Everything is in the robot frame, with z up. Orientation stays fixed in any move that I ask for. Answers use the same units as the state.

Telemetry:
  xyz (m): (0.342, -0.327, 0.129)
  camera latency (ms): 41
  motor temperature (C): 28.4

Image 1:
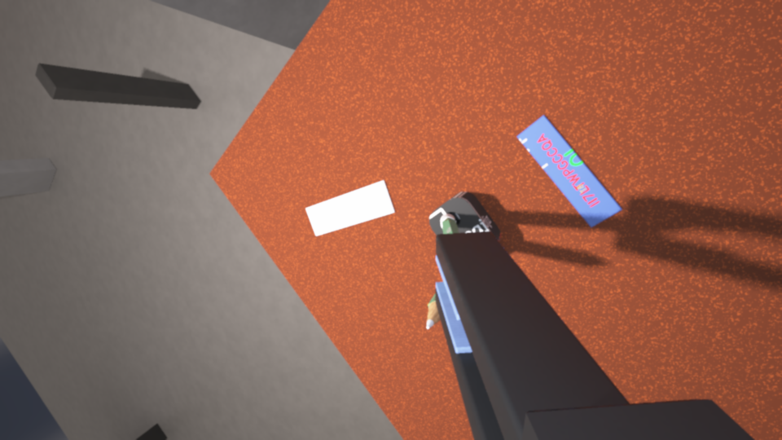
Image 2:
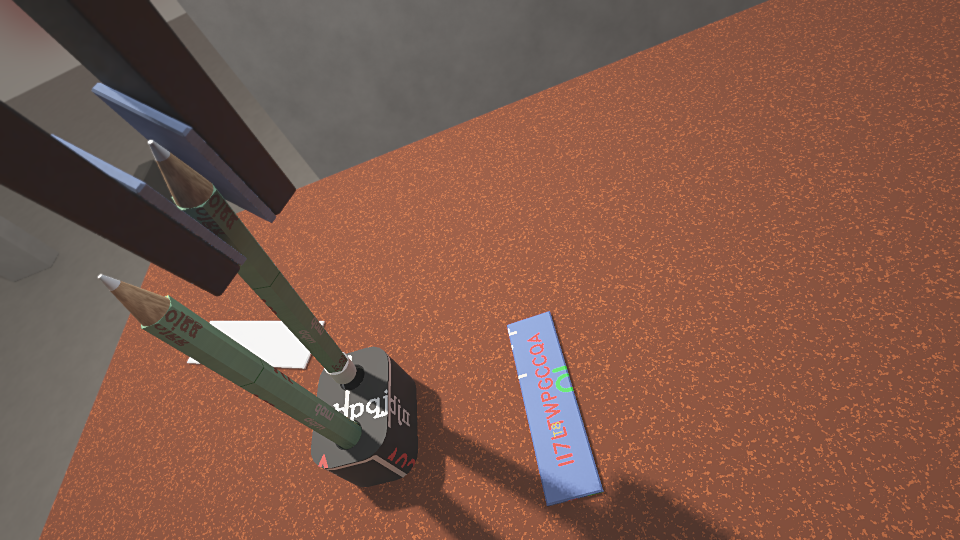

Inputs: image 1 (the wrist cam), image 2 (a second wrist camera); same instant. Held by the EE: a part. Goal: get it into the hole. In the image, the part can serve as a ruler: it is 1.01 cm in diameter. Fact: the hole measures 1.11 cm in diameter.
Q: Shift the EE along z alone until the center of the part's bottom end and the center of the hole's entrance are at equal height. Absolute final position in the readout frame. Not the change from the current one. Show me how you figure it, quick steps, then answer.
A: Now at (0.342, -0.327, 0.129)
Move by (0.000, 0.000, -0.002)
x: 0.342 + 0.000 = 0.342
y: -0.327 + 0.000 = -0.327
z: 0.129 - 0.002 = 0.127
Answer: (0.342, -0.327, 0.127)
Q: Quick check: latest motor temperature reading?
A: 28.4 C
